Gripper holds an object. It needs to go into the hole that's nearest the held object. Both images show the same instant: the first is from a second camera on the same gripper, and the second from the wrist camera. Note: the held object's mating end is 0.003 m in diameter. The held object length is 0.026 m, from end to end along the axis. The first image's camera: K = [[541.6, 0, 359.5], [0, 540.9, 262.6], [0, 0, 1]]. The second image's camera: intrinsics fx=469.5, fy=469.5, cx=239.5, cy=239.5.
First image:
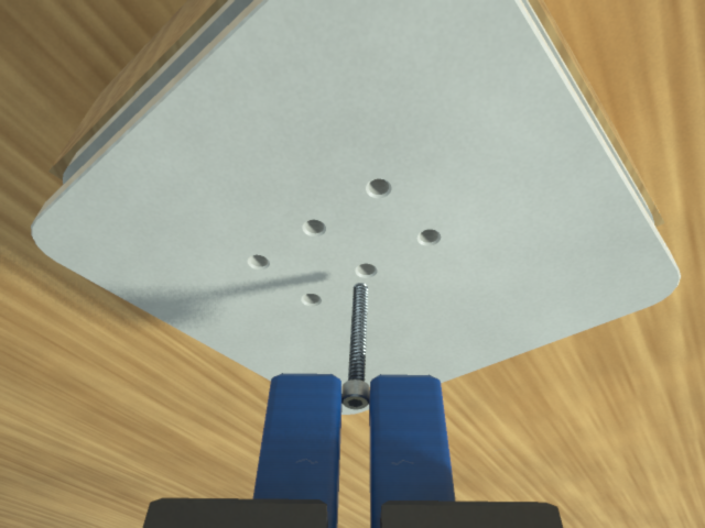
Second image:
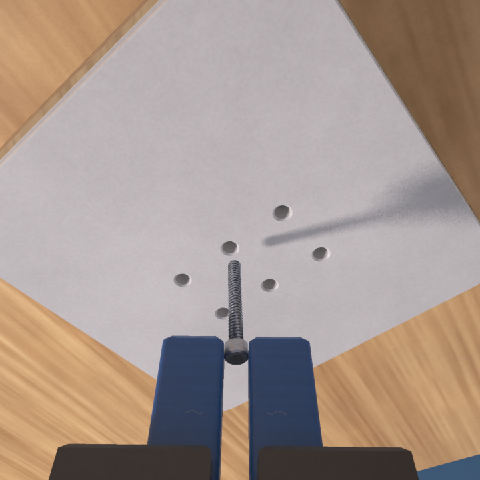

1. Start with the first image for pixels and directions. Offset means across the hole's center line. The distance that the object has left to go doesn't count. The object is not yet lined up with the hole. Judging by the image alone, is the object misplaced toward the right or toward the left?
Toward the left
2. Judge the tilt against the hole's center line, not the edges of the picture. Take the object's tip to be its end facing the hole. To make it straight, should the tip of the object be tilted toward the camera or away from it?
The tip should be tilted 3° toward the camera.
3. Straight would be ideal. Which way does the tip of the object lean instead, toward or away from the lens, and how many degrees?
Away from the lens, 3°
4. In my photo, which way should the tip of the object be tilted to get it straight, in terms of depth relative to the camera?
Toward the camera
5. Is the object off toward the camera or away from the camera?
toward the camera
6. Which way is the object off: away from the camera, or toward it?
toward
